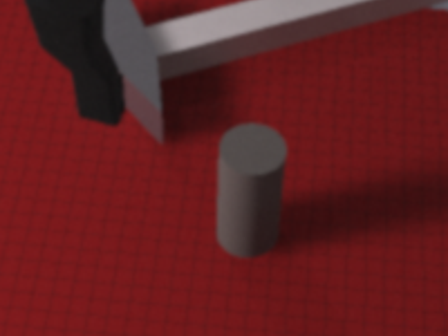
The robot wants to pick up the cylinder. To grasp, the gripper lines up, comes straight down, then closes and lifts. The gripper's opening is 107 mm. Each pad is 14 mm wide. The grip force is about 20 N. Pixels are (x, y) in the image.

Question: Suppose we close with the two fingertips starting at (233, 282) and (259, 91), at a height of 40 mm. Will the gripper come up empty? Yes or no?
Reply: No
